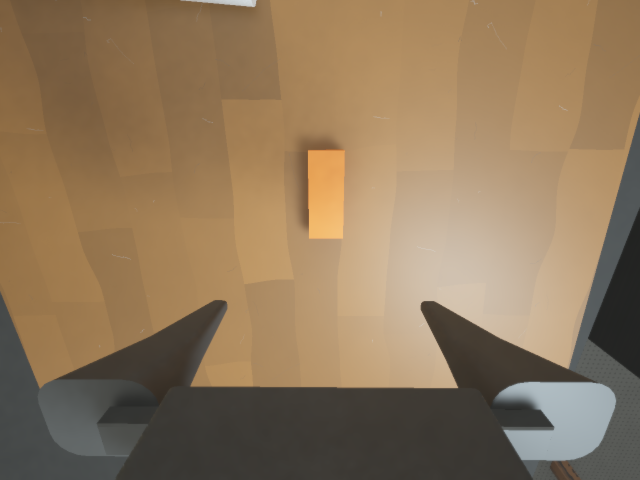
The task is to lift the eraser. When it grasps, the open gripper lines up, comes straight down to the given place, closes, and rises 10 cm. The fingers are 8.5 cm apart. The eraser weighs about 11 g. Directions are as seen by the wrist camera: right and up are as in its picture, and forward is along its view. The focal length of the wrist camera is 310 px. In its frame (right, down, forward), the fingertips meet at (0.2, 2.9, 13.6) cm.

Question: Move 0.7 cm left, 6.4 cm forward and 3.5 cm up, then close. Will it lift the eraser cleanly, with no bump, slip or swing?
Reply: Yes.

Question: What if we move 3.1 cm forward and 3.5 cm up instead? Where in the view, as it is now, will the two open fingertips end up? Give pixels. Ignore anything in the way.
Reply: (244, 228) and (402, 228)

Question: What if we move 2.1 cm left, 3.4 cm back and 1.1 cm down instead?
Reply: (133, 360) and (389, 362)
